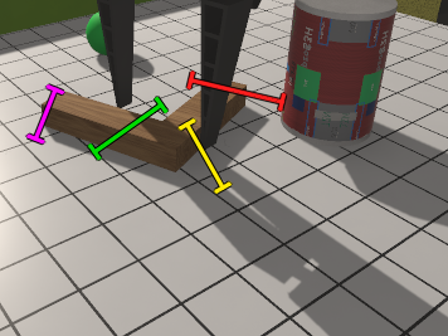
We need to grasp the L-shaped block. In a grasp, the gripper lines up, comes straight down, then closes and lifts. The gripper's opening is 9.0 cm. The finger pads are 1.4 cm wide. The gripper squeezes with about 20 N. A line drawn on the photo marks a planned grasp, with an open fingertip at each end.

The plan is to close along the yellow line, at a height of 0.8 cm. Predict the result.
A finger hits the L-shaped block on the way in.
